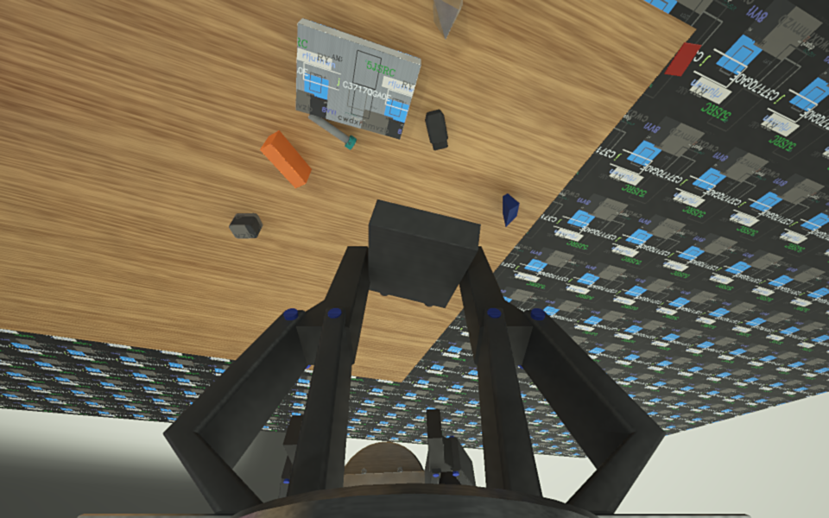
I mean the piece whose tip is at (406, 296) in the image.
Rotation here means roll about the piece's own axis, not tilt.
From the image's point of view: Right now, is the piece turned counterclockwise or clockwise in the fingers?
clockwise
